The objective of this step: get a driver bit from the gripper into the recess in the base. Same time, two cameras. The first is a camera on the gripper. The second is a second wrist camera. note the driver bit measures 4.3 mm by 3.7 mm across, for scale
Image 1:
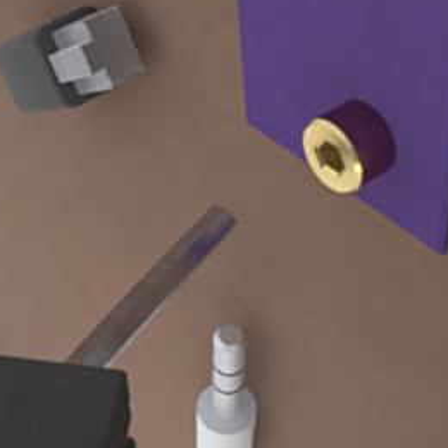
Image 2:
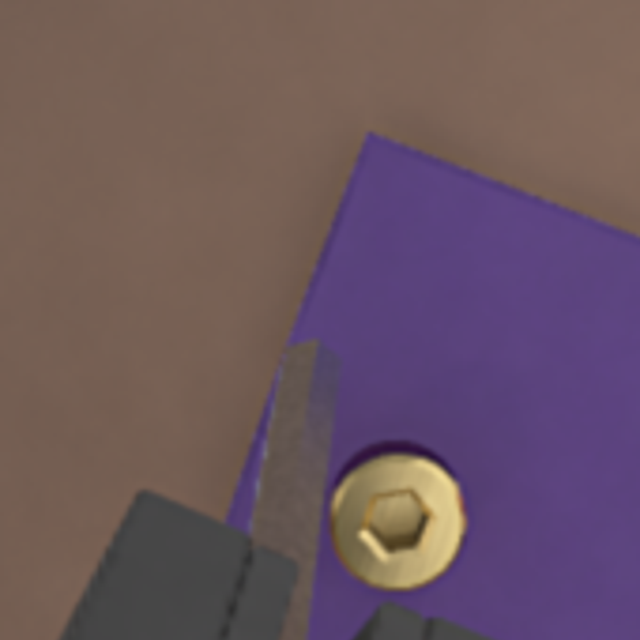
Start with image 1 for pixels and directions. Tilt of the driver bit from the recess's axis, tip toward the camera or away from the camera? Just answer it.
Away
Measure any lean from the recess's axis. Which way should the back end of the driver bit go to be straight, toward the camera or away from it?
Away from the camera, by 13°.
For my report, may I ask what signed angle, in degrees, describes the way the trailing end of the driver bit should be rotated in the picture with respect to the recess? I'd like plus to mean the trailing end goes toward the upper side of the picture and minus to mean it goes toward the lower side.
+11°
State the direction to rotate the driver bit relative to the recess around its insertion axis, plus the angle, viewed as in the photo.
clockwise, 6°
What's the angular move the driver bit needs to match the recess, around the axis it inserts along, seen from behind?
6 degrees clockwise
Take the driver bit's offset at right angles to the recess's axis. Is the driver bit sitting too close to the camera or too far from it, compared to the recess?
Too far
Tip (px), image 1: [223, 217]
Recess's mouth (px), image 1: [329, 158]
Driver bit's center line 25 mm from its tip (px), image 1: [97, 352]
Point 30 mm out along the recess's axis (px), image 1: [113, 294]
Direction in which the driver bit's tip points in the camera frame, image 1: [0.44, -0.68, 0.59]
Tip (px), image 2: [310, 366]
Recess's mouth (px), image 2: [398, 525]
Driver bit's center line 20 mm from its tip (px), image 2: [284, 528]
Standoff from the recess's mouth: 9 mm
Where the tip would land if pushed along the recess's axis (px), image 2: [312, 345]
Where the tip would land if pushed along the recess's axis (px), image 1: [277, 183]
